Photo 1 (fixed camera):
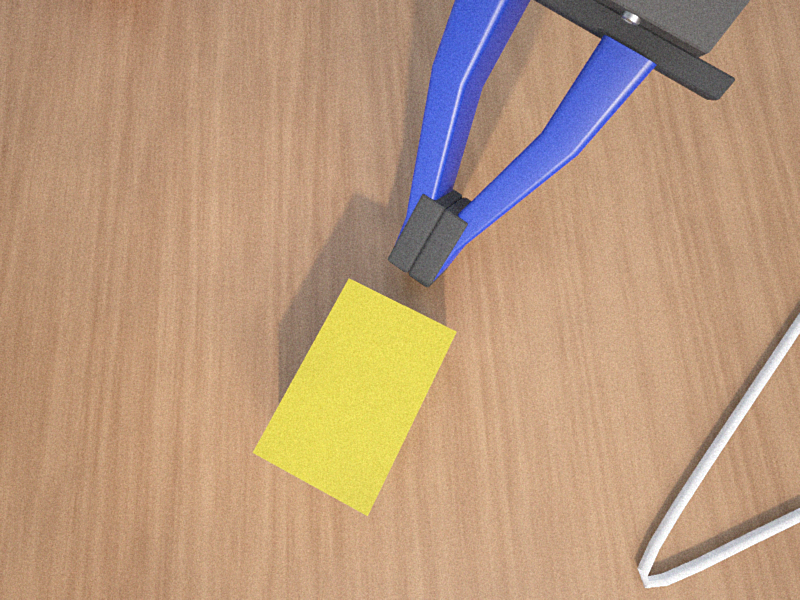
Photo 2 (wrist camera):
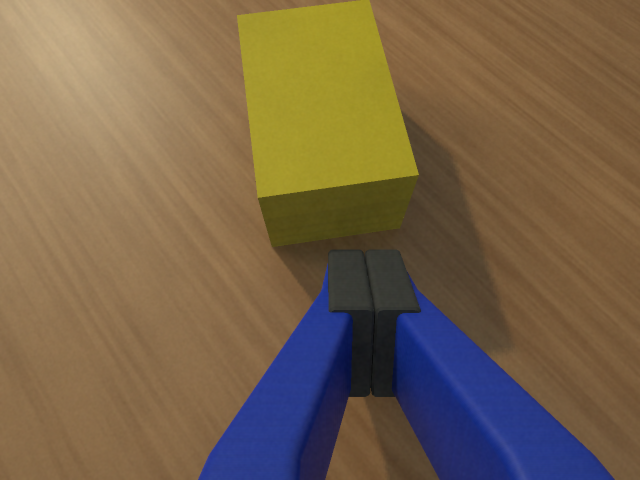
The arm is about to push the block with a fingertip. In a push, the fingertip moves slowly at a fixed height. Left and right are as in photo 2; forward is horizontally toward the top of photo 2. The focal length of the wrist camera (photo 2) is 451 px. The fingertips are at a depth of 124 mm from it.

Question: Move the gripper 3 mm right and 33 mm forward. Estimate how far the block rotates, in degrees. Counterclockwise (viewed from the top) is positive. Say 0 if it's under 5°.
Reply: 8

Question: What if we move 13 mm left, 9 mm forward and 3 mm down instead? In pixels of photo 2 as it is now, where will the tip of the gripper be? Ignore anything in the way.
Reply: (316, 261)

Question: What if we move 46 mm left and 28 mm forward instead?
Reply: (205, 199)

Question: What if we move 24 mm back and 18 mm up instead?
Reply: (373, 369)
